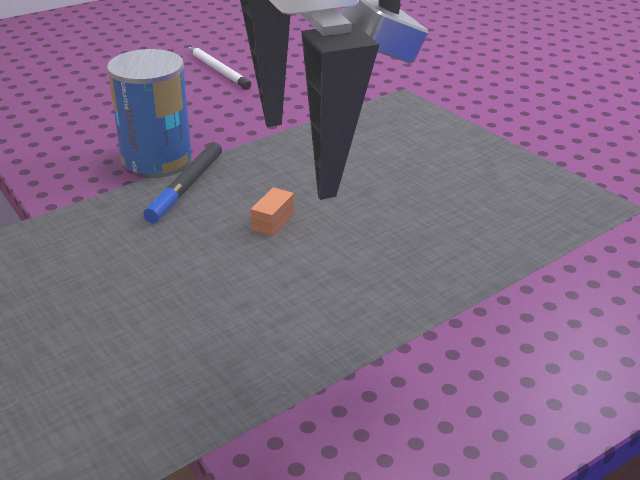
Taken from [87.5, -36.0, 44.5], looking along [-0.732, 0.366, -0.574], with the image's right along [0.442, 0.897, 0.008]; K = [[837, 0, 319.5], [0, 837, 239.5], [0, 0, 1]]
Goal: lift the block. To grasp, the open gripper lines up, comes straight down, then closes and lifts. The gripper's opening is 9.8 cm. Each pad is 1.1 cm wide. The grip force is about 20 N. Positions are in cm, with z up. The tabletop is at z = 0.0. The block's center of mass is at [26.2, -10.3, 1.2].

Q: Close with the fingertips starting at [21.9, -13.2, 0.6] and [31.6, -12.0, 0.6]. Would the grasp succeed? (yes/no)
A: no
